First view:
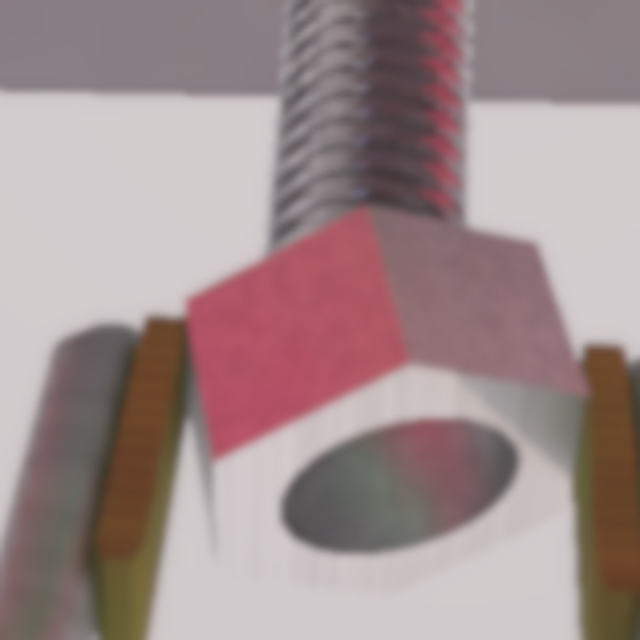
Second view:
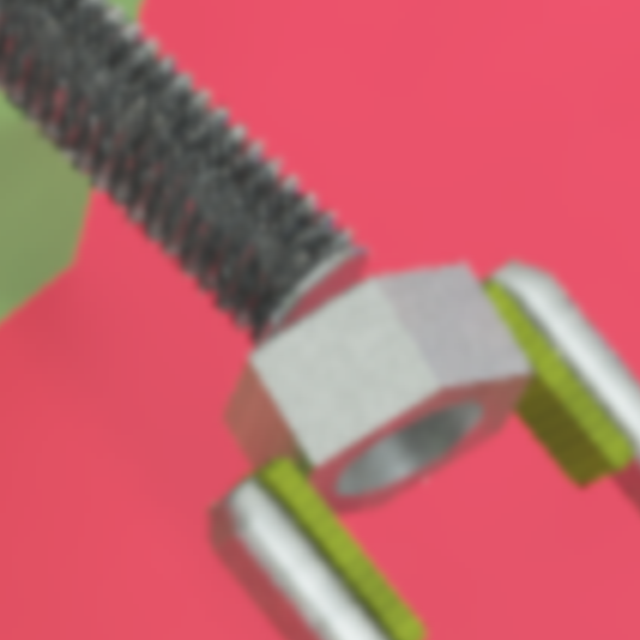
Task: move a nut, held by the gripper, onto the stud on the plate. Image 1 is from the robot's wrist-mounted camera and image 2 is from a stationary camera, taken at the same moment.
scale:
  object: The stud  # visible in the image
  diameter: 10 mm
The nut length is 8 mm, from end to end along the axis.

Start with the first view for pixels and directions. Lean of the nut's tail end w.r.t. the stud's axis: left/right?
Right
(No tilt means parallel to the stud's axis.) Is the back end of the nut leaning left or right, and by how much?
Right, 14.8°
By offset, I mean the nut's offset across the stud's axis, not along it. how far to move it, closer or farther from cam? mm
farther, 1.4 mm
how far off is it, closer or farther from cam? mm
closer, 1.4 mm
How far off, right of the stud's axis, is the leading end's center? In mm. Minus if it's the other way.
-0.1
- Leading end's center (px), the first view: (359, 325)
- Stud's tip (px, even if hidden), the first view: (363, 302)
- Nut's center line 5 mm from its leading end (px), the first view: (382, 418)
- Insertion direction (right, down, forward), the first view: [0.03, -0.70, 0.71]
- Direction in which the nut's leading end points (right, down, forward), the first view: [-0.23, -0.68, 0.70]
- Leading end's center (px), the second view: (340, 336)
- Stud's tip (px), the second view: (318, 303)
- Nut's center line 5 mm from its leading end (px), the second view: (381, 402)
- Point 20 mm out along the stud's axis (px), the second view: (548, 528)
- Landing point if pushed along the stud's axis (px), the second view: (315, 312)
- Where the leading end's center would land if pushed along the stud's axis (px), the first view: (361, 284)
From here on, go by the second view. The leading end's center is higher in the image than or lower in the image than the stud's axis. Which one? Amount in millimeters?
0.5 mm lower
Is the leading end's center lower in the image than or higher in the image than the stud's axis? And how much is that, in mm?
0.5 mm lower
